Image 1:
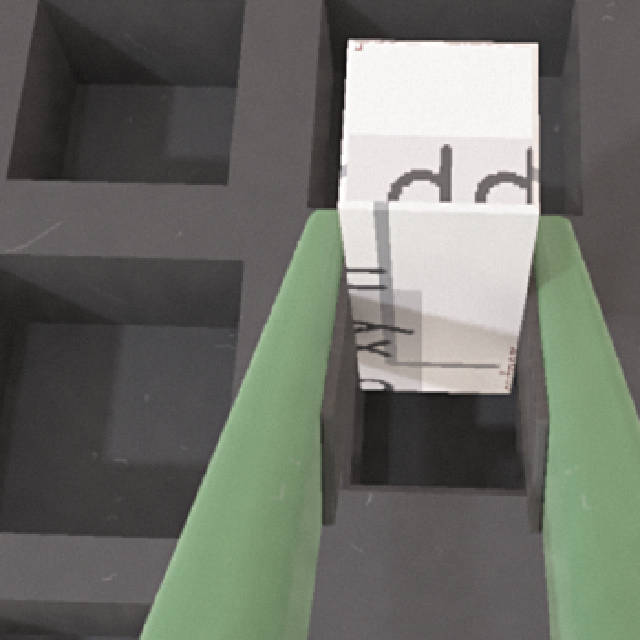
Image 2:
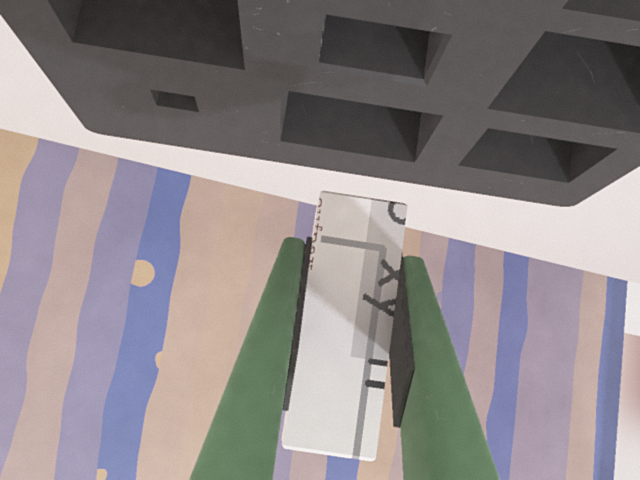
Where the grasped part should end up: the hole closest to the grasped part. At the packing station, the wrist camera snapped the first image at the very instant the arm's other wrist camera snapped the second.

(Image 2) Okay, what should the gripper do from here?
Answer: It's lined up and straight, so guide it straight in.
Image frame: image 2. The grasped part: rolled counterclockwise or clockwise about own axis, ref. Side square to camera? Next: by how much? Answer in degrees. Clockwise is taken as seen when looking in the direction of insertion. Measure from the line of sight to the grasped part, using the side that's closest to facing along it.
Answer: clockwise, 4°
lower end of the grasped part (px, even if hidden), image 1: [437, 324]
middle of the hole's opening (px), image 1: [440, 400]
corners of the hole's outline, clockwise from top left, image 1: [358, 317], [526, 321], [527, 488], [349, 482]
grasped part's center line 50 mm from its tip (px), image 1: [440, 128]
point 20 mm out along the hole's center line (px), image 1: [442, 353]
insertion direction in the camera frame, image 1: [0.03, 0.45, 0.90]
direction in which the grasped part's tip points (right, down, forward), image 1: [0.03, 0.44, 0.90]
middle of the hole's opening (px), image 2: [377, 52]
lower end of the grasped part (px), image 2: [359, 206]
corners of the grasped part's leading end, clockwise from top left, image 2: [323, 190], [404, 202], [392, 220], [318, 209]
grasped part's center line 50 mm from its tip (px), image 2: [326, 444]
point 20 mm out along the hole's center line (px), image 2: [365, 136]
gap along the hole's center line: 36.6 mm
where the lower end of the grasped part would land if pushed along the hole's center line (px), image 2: [381, 49]
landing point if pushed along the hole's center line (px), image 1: [435, 414]
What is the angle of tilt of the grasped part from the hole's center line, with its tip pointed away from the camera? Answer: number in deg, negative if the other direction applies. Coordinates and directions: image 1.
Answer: 0
